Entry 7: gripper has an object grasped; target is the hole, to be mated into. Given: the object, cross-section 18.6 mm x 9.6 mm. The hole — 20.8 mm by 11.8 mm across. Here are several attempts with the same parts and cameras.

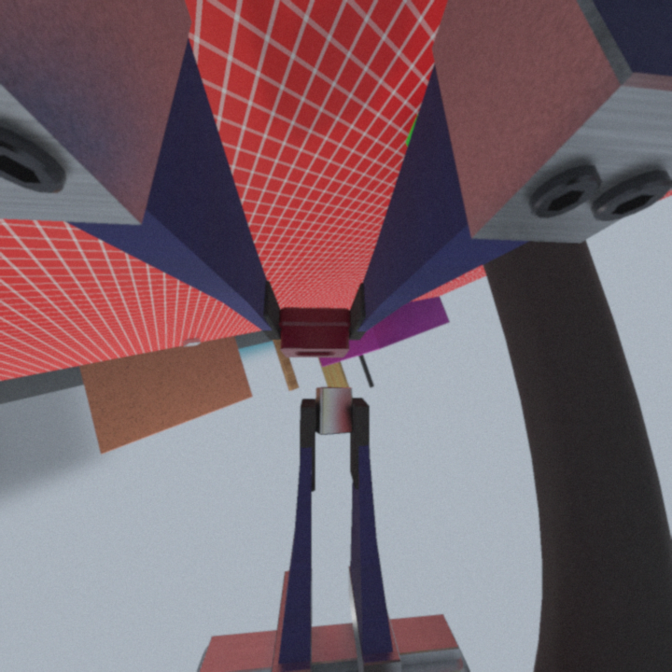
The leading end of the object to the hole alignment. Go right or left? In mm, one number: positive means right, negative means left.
-10.7
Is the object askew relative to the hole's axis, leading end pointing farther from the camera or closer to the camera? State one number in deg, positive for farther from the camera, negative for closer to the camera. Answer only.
0.1
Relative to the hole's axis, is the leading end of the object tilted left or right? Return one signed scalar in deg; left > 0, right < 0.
-0.5
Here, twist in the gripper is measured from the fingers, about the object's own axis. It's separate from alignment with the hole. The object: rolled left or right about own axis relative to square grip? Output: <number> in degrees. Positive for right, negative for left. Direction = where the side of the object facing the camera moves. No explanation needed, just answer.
18.8
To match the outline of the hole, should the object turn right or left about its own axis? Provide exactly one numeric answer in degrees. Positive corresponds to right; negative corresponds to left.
-18.8
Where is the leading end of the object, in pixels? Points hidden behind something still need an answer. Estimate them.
[334, 387]
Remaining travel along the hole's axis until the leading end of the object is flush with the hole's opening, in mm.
20.4 mm

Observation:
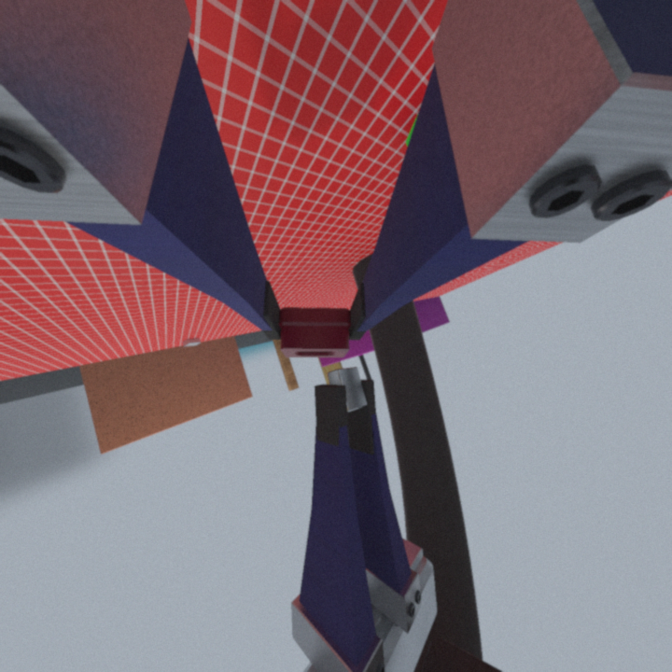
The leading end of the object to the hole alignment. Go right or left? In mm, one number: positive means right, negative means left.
-16.2
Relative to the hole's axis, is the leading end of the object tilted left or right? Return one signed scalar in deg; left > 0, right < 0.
11.9
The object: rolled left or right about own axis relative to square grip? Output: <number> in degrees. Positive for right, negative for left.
0.0
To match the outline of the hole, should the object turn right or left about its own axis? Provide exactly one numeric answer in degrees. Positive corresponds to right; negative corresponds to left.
-40.8
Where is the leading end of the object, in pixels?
[342, 369]
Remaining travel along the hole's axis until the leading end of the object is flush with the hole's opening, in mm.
10.0 mm

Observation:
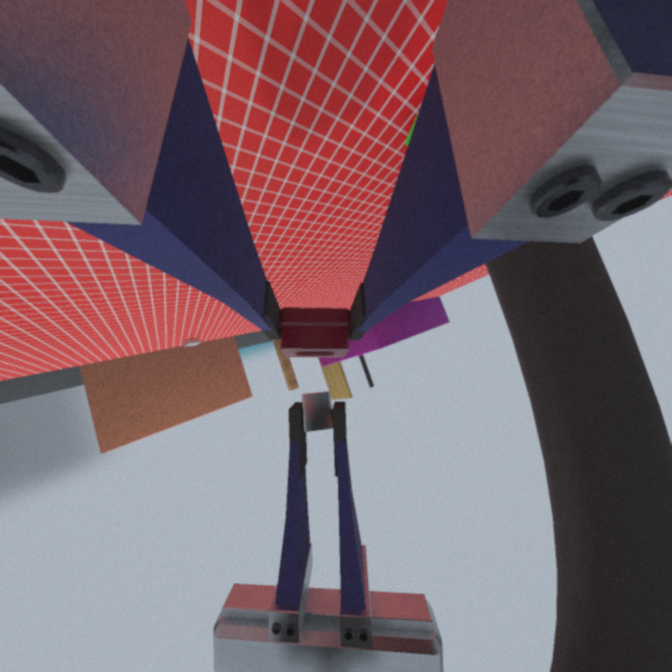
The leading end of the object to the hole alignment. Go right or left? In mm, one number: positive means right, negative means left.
-0.7
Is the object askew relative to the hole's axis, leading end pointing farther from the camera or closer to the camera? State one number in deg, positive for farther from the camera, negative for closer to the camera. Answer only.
4.7
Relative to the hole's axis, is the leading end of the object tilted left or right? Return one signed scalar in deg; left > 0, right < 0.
4.9
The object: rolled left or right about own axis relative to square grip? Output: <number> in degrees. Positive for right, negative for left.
7.9
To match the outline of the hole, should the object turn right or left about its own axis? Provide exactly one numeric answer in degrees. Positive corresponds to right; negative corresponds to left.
1.3
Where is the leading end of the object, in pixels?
[316, 392]
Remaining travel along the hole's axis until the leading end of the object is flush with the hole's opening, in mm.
22.9 mm

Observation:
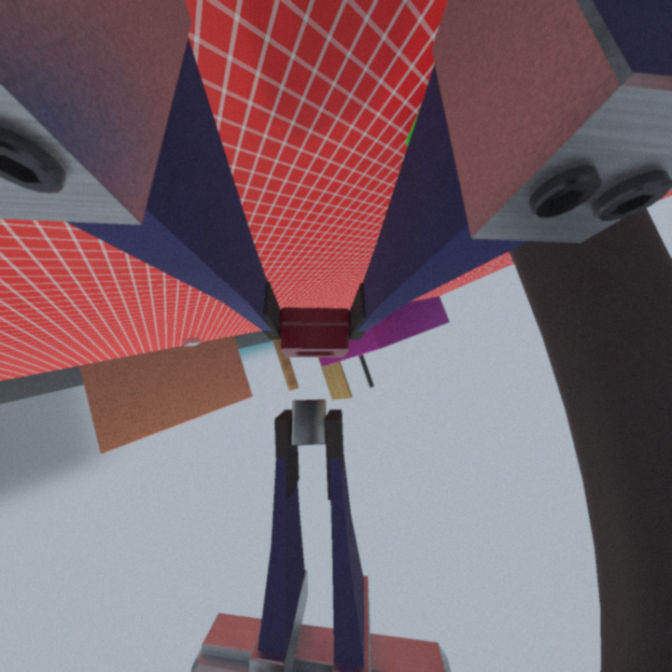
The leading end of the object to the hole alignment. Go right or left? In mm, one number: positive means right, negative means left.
3.2
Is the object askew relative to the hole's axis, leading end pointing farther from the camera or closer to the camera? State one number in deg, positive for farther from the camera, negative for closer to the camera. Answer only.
0.3
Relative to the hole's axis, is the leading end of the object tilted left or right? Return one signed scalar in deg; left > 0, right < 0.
0.5
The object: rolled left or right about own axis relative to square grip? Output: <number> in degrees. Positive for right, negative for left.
13.1
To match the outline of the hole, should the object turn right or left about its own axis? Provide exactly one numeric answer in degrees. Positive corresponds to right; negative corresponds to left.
-0.6
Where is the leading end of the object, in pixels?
[309, 399]
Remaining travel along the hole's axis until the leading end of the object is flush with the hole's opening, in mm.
26.7 mm

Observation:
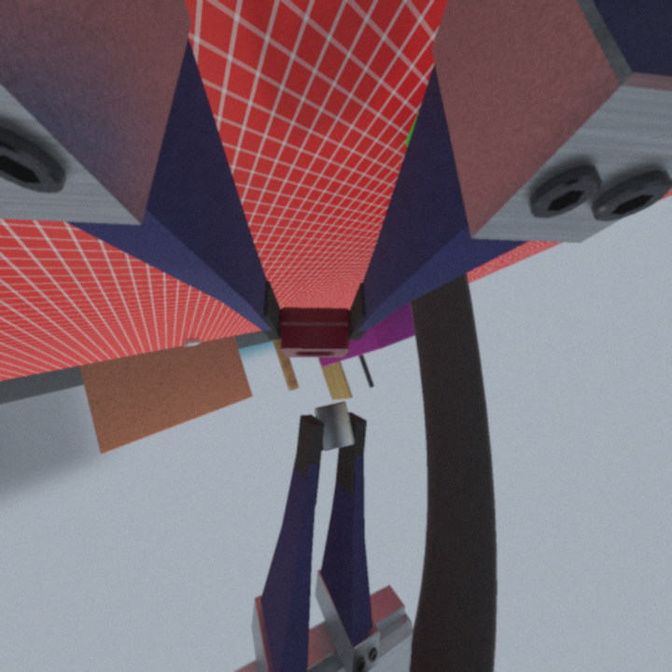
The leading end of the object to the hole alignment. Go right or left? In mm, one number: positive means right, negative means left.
-8.6
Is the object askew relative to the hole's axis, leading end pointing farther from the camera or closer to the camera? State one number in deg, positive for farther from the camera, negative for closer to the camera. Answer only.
-0.7
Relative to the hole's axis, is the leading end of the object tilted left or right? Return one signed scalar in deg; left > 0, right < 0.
11.1
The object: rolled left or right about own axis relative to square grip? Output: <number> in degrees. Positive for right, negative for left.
-27.0
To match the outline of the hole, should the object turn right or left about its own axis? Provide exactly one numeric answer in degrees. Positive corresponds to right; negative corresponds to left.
1.5
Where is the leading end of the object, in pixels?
[329, 404]
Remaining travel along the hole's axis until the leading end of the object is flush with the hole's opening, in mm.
29.8 mm

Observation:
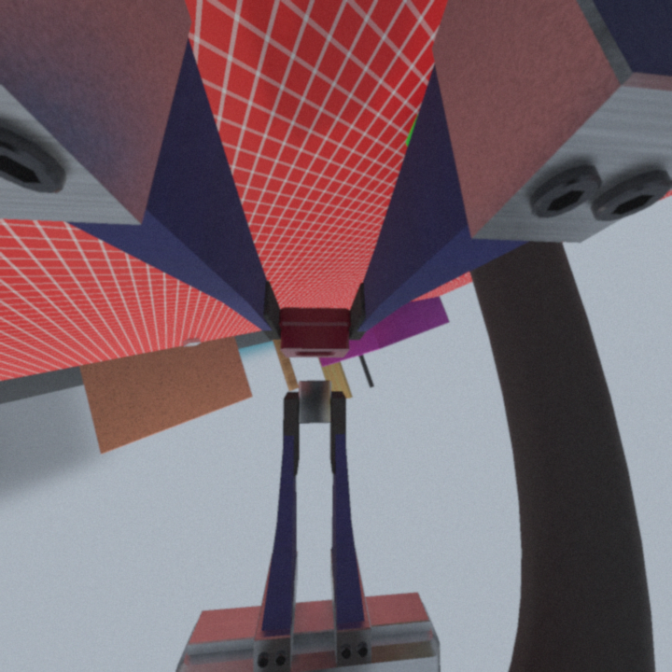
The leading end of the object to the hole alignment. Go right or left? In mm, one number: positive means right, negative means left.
0.0
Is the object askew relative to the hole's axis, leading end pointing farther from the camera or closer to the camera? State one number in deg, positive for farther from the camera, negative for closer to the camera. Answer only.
0.0
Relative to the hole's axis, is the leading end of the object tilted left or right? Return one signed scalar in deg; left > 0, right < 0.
0.0
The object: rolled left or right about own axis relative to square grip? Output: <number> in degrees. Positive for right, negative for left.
0.0
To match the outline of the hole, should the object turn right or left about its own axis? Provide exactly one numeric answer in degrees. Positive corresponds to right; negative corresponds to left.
0.0
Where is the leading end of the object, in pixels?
[315, 380]
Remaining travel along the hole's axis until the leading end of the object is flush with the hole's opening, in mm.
16.3 mm

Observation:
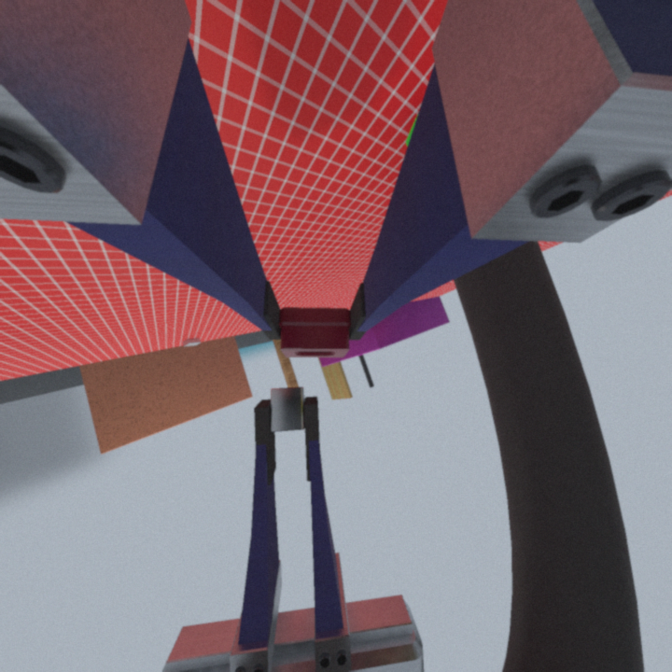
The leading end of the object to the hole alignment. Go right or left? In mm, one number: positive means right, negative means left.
15.7
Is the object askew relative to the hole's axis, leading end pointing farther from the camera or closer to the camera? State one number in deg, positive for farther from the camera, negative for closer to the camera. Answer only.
0.5
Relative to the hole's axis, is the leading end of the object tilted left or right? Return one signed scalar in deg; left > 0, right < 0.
2.6
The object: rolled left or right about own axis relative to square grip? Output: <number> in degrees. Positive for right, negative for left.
-0.9
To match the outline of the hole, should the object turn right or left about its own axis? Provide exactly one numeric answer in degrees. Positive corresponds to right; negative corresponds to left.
0.9
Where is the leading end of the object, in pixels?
[287, 387]
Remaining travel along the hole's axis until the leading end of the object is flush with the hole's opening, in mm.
20.0 mm

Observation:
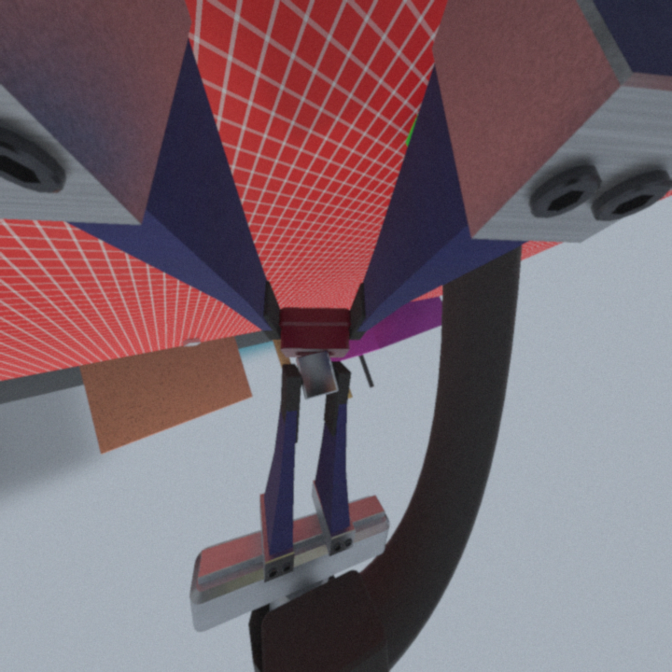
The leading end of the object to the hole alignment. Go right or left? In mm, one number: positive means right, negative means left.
2.0
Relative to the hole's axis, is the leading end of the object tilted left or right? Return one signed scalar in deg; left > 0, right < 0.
14.4
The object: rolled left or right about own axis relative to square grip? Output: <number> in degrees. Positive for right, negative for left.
-15.3
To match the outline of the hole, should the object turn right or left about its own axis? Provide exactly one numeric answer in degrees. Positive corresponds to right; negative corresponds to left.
-1.2
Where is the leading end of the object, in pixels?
[311, 355]
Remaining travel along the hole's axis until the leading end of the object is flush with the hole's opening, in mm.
2.3 mm
